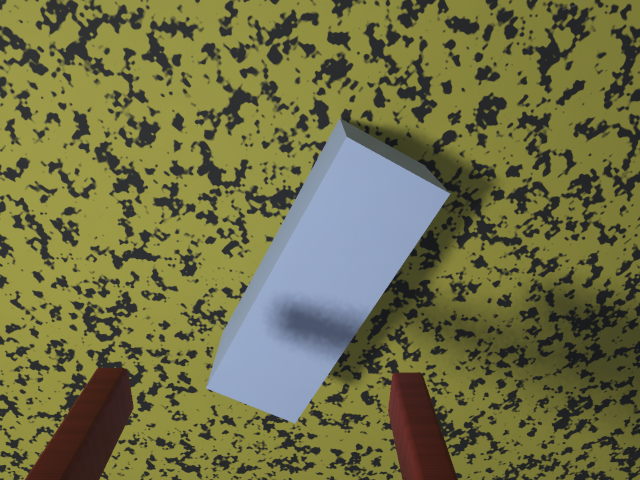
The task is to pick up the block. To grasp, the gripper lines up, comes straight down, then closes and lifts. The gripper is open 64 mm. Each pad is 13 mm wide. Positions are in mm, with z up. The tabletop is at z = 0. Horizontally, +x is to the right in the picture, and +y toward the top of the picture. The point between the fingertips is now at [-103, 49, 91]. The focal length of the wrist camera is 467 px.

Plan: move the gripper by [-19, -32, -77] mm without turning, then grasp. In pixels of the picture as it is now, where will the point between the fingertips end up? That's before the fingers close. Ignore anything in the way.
[239, 325]

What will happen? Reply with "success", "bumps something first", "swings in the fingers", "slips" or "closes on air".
bumps something first

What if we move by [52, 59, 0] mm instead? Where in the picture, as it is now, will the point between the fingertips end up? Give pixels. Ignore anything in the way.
[504, 152]

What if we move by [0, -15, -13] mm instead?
[268, 399]

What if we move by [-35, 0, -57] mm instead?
[180, 282]

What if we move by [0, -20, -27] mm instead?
[272, 382]
